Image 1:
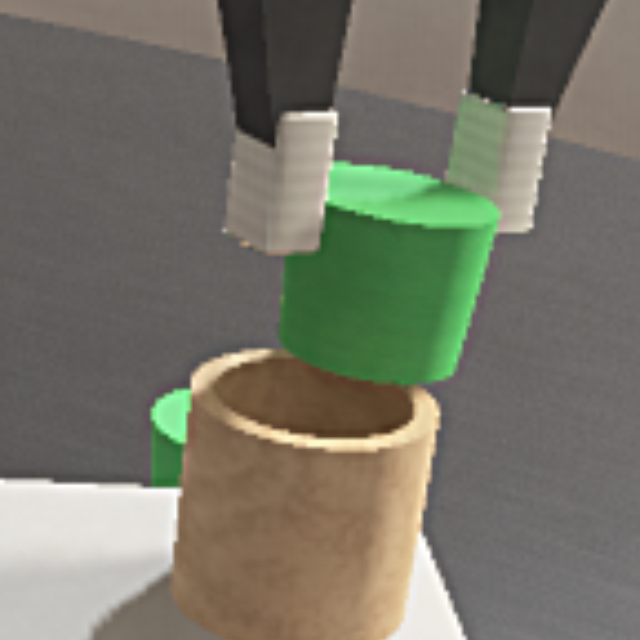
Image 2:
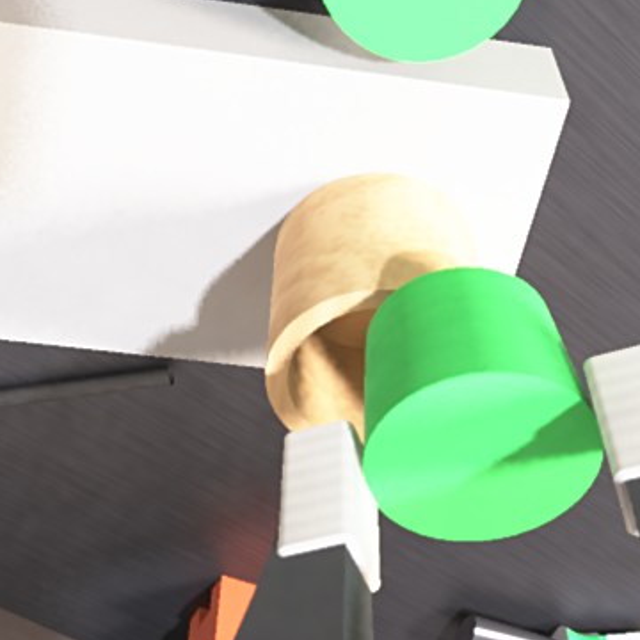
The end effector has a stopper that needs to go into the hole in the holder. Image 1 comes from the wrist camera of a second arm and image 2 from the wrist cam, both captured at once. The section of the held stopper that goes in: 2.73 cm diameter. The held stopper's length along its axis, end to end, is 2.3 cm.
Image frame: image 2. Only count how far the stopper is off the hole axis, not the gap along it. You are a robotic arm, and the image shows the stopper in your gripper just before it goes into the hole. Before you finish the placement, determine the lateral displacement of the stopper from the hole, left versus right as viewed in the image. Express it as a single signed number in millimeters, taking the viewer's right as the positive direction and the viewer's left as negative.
+11.2 mm
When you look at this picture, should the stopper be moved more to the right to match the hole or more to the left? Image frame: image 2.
left
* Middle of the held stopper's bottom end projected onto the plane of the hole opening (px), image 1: [364, 368]
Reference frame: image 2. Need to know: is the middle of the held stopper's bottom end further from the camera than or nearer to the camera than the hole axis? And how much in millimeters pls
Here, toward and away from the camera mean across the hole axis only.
Nearer, 8.8 mm
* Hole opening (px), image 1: [315, 396]
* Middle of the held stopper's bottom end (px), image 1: [366, 349]
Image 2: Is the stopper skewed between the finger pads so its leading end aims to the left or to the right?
Left
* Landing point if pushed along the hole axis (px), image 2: [456, 328]
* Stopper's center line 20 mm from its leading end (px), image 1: [392, 213]
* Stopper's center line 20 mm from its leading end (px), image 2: [479, 446]
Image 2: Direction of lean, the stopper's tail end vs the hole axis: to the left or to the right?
Right
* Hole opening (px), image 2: [381, 381]
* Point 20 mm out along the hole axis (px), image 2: [386, 485]
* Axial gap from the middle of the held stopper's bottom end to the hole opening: 2.9 mm
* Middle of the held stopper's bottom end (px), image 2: [458, 341]
